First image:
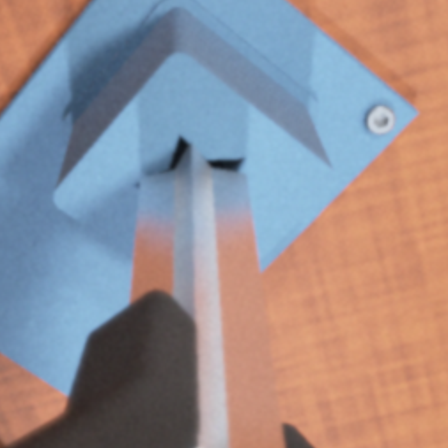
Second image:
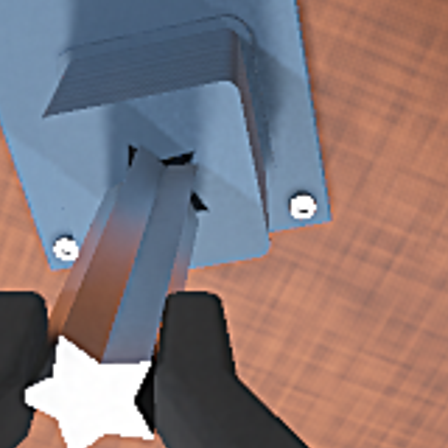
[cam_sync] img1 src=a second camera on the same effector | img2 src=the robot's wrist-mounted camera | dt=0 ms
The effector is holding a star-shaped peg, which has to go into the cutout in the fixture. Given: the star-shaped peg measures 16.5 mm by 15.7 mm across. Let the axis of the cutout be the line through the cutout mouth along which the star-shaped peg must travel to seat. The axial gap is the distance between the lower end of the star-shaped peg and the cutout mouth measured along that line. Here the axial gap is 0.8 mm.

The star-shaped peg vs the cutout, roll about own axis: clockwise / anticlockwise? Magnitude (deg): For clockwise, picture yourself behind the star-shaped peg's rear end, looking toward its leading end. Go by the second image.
11° clockwise
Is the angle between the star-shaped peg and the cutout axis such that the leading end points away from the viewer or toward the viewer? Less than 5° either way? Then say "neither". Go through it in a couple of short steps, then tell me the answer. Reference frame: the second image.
If it were straight, the star-shaped peg would be seen about 26° from end-on
It's seen about 23° from end-on
Its rear end leans 26 - 23 = 3° toward the viewer, so its leading end points away from the viewer
=> neither
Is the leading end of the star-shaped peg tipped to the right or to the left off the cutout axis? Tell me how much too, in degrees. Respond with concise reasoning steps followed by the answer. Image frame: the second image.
Leading end at x=157, y=191
50 mm back along its center line: x=106, y=346
If it were straight, that would be at x=127, y=366
The difference has a component of 24.0 px to the left
At about 8.16 px/mm, that's 24.0 / 8.16 = 2.9 mm
Its rear end leans asin(2.9 / 50) = 3° that way, so its leading end points to the right
=> 3° right
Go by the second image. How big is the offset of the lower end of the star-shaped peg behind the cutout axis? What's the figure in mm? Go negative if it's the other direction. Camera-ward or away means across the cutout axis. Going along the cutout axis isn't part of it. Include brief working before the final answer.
The second image: leading end at x=157, y=191, cutout at x=157, y=189
The first image: leading end at x=194, y=190, cutout at x=193, y=188
Let g be the gap along the axis, d the offset away from the second image's camera, and s the offset to the right in the second image
s ≈ 0.0 mm
In the second image it looks 0.3 mm out along the axis: 0.43 g + 0.9 d = 0.3
In the first image it looks 0.3 mm out along the axis: 0.43 g - 0.37 d - 0.82 s = 0.3
Solving: g = 0.7 mm, d = 0.0 mm
=> 0.0
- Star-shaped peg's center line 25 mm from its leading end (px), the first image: x=196, y=286
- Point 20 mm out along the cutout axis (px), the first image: x=197, y=251
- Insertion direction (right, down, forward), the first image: [0.01, -0.37, 0.93]
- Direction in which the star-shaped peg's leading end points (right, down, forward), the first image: [0.02, -0.43, 0.90]
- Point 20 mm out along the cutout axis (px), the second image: x=148, y=246
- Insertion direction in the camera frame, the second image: [0.04, -0.54, 0.84]
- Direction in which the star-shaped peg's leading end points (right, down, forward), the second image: [0.09, -0.49, 0.87]
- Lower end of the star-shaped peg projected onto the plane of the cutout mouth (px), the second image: x=157, y=189
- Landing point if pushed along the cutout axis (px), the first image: x=194, y=188
